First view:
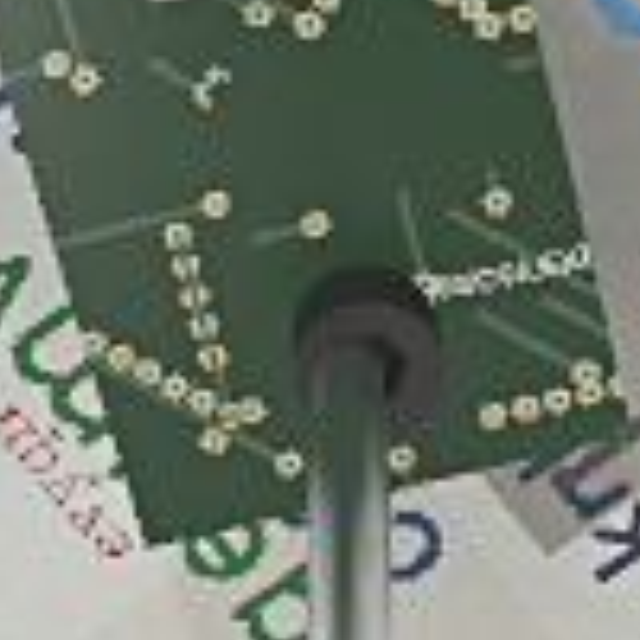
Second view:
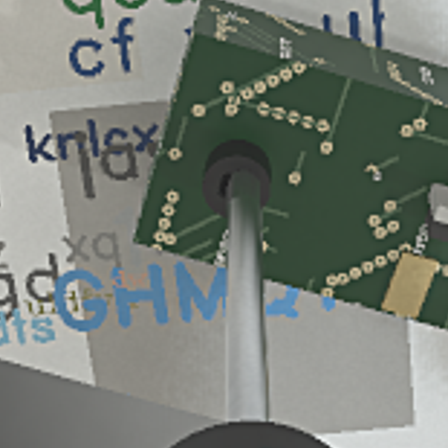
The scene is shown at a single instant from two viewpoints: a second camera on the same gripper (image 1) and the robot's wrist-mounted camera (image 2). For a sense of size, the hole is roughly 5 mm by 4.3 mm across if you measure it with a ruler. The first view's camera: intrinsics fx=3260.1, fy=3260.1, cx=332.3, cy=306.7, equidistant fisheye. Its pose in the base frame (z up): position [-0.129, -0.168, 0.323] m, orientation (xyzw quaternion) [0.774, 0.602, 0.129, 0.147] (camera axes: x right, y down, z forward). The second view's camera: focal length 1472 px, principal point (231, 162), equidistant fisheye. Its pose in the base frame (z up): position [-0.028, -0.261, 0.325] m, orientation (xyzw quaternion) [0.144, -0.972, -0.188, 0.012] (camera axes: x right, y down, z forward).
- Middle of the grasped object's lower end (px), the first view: (347, 371)
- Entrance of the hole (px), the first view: (368, 372)
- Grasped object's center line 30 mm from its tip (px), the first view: (350, 576)
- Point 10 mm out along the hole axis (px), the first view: (374, 437)
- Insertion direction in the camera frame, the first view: [-0.02, -0.38, 0.92]
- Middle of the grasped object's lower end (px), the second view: (243, 183)
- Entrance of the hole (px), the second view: (236, 188)
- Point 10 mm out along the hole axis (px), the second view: (234, 216)
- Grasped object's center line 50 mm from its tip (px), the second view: (246, 353)
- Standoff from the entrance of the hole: 0.6 mm
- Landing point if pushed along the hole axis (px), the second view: (243, 181)
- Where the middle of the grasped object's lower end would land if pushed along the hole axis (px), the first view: (347, 368)

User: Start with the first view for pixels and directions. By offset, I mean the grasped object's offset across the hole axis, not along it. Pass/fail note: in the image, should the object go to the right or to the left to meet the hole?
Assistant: To the right

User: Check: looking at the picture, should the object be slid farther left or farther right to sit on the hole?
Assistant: Farther right

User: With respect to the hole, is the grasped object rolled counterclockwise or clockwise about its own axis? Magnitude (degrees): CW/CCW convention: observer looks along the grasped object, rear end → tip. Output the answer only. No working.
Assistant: Clockwise, 3.6°

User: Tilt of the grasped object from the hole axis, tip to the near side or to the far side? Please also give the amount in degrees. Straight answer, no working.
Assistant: Far side, 1.4°

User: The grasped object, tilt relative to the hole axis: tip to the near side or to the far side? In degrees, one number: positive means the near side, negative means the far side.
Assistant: -1.4

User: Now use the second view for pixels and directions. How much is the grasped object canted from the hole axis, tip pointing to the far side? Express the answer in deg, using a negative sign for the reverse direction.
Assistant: 0.5
